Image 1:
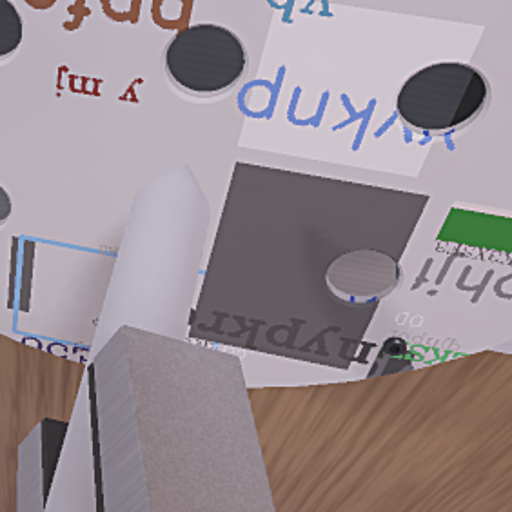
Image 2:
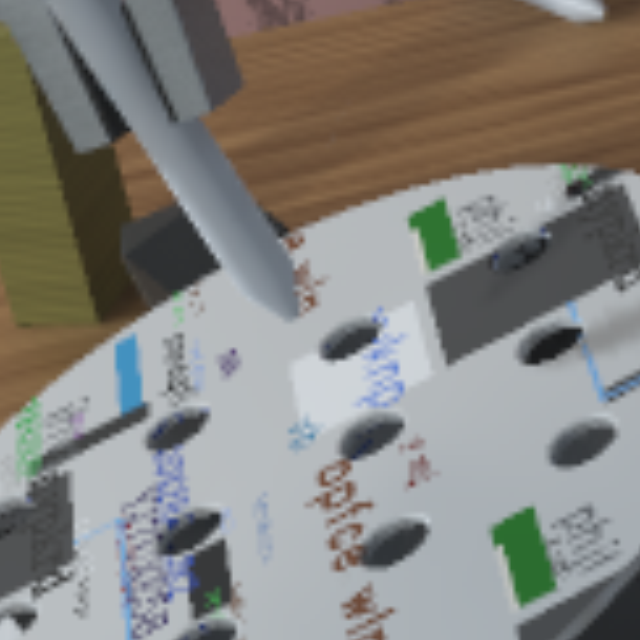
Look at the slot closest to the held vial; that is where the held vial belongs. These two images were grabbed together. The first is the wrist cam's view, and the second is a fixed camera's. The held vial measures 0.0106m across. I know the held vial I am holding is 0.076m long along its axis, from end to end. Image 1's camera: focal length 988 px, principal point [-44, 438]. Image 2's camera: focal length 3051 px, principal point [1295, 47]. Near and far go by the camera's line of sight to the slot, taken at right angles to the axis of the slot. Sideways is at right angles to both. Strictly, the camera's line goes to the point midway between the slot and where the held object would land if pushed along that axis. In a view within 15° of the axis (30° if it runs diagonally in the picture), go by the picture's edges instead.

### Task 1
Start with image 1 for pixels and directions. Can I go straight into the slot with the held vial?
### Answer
Yes. It's lined up and straight, so guide it straight in.
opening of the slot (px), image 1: [203, 64]
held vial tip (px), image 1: [180, 170]
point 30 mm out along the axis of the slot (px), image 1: [175, 176]
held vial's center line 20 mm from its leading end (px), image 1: [158, 261]
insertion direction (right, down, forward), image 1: [0.28, -0.75, 0.59]
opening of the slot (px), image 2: [371, 433]
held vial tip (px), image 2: [292, 316]
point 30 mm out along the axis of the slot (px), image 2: [291, 312]
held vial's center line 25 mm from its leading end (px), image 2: [223, 210]
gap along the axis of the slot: 29 mm
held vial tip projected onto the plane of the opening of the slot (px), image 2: [369, 432]
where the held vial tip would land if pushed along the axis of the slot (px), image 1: [207, 63]
